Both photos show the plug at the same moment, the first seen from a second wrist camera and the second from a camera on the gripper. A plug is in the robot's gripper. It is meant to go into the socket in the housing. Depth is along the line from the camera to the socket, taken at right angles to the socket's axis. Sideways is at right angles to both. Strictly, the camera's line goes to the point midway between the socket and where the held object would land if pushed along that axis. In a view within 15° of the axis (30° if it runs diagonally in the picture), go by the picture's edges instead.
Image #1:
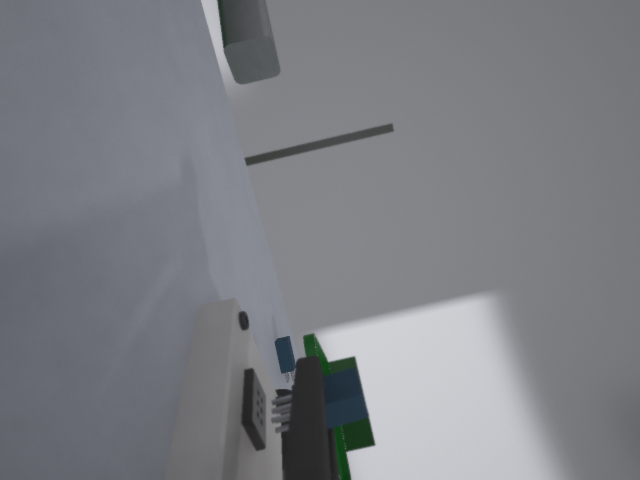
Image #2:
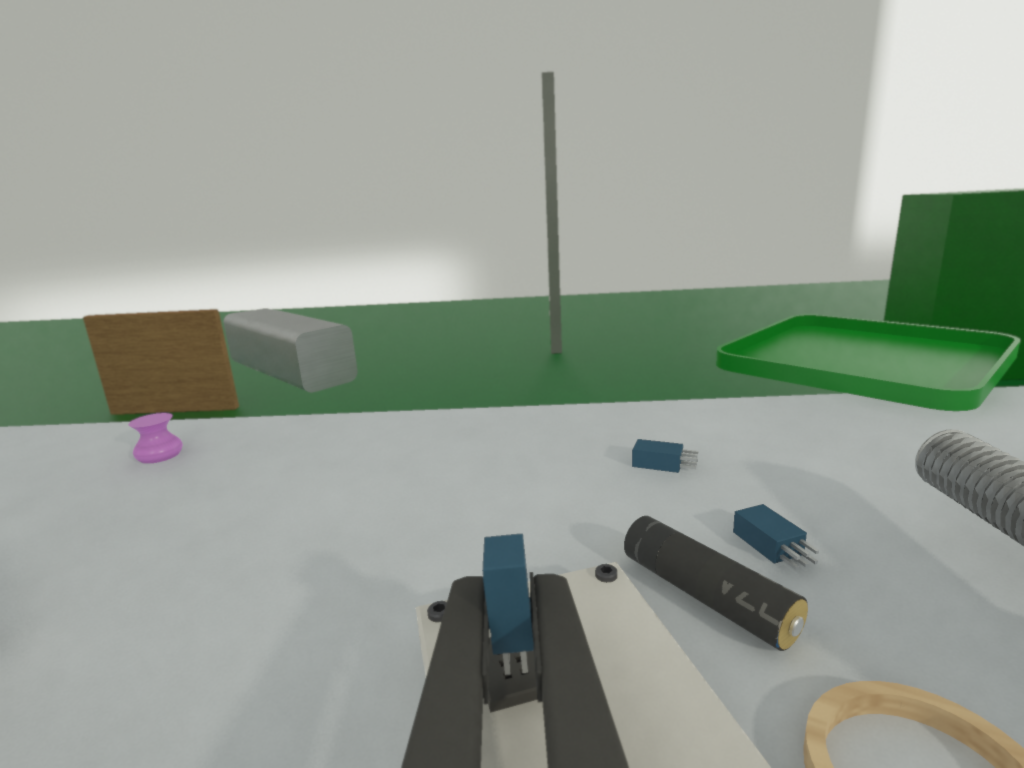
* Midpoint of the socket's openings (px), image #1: [259, 407]
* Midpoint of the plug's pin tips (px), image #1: [273, 416]
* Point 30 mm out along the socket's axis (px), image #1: [362, 384]
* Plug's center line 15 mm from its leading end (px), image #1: [325, 401]
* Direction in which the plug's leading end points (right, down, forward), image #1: [-0.96, 0.27, 0.00]
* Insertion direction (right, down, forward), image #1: [-0.97, 0.22, 0.02]
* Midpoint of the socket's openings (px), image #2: [511, 660]
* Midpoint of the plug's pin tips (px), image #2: [516, 658]
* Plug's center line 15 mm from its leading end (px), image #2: [508, 596]
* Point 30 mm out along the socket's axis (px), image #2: [503, 539]
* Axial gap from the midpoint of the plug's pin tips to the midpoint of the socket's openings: 4.0 mm
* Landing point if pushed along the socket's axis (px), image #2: [517, 674]
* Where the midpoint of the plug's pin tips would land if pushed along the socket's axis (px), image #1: [259, 419]

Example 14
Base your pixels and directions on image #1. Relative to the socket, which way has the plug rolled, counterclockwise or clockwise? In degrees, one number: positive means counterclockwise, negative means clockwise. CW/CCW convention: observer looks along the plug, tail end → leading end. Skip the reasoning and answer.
-14

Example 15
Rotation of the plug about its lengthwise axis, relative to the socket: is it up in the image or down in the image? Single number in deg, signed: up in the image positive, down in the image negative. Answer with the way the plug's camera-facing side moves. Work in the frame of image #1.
14

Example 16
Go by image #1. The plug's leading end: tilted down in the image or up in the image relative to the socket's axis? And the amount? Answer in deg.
3° down

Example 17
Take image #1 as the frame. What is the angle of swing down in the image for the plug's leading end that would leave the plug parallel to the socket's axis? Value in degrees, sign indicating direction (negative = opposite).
-3

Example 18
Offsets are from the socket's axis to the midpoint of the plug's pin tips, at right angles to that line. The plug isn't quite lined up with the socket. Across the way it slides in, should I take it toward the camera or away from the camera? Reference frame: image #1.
away

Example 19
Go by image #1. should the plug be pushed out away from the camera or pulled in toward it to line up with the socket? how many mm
pushed out away from the camera, 2.2 mm
